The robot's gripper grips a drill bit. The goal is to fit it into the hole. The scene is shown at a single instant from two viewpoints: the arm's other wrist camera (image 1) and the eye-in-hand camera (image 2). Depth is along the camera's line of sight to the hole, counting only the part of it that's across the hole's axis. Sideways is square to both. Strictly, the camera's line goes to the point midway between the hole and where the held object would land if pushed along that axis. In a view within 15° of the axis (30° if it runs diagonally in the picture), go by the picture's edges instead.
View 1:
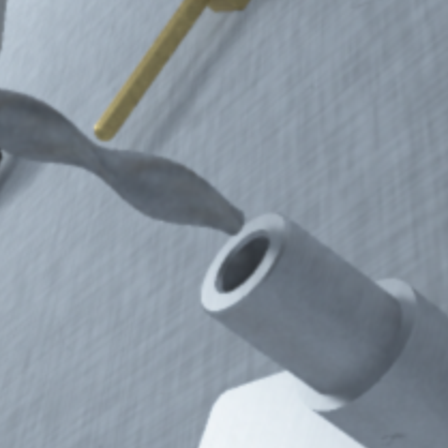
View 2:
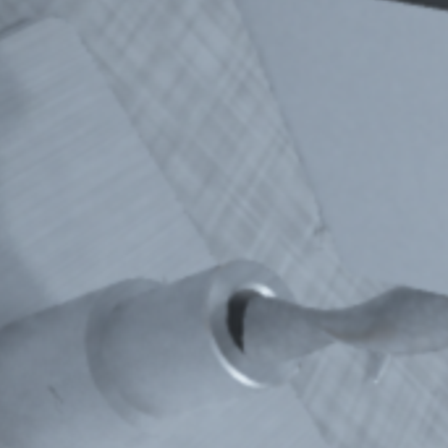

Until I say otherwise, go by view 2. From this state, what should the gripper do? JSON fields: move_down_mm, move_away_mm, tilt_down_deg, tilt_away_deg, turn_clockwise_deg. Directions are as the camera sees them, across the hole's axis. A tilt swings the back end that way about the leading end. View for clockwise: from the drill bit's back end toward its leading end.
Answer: {"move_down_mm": -0.5, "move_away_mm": 3.6, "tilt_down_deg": -11, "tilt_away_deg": -8, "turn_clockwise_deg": 0}
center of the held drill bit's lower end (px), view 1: (235,222)
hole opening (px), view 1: (241,261)
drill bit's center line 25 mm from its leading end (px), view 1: (34,131)
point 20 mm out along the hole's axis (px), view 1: (103,160)
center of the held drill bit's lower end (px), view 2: (252,330)
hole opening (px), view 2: (258,323)
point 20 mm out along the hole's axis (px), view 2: (396,278)
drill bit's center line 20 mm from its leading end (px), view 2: (421,318)
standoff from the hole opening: 0.0026 m
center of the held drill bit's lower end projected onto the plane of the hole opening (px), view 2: (235,335)
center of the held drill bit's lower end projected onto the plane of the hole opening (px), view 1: (253,235)
